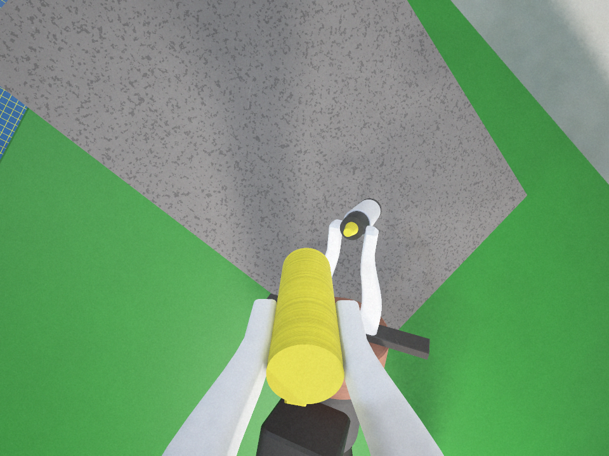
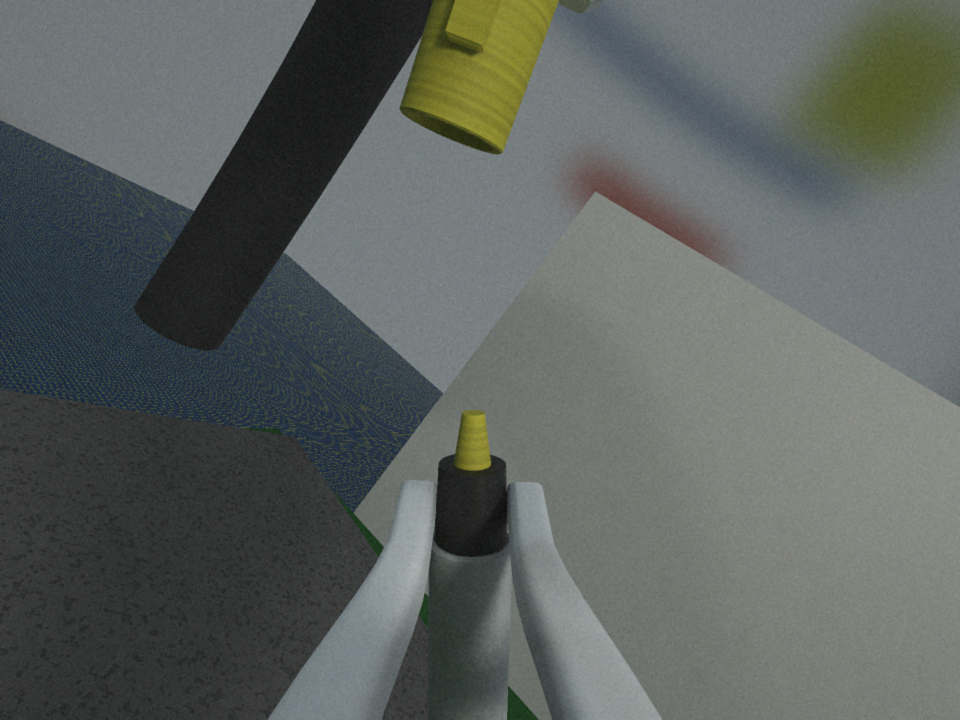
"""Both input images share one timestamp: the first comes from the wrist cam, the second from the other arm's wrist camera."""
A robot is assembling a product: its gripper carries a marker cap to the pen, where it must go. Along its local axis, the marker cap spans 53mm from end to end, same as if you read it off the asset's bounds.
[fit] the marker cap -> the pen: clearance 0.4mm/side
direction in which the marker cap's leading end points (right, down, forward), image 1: [0.01, -0.36, 0.93]
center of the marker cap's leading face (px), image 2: [451, 133]
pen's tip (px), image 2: [473, 412]
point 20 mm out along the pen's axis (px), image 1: [338, 242]
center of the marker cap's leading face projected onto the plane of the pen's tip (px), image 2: [447, 418]
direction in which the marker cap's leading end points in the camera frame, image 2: [-0.36, 0.90, 0.24]

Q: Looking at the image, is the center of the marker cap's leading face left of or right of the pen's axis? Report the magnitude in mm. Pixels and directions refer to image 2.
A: 4.8 mm left
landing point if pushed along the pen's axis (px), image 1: [337, 238]

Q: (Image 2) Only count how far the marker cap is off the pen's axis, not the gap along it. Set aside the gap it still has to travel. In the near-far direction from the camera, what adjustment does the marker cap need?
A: Move it farther from the camera.

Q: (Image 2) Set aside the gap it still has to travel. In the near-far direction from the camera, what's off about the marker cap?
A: It's too near the camera.
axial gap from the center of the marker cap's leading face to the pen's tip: 50.5 mm
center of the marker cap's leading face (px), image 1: [306, 269]
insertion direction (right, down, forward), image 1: [0.34, -0.21, 0.92]
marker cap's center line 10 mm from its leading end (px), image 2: [472, 72]
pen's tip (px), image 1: [347, 232]
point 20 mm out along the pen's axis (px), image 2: [475, 310]

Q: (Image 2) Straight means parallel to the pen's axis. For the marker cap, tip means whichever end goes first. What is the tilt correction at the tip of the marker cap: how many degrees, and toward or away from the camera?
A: 7° toward the camera

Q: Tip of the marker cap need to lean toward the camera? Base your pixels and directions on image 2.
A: Yes
